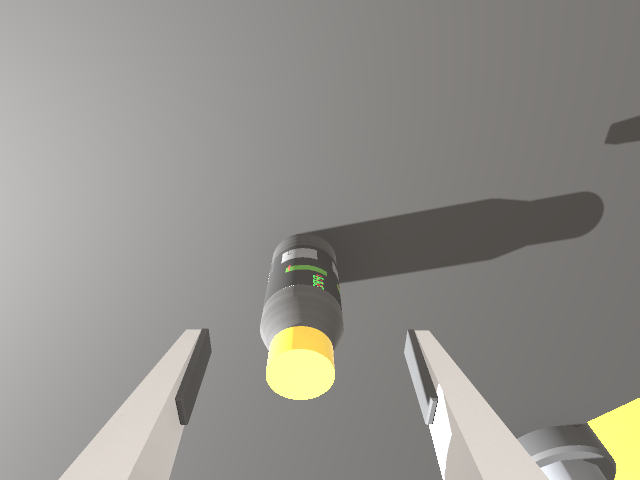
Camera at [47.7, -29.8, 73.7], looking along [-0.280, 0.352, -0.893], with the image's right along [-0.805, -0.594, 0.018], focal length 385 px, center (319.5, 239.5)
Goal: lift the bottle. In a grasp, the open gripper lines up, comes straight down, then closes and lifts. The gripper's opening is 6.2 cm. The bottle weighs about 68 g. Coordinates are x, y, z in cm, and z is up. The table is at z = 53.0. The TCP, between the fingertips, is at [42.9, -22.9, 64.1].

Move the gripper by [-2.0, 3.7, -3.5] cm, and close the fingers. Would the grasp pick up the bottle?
Yes.

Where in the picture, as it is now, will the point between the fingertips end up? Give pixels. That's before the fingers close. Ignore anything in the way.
[296, 358]

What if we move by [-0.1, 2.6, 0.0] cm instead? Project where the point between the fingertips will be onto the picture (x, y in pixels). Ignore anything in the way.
[266, 388]

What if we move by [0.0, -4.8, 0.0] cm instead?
[410, 230]

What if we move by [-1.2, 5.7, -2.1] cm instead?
[254, 403]

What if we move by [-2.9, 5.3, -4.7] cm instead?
[295, 368]
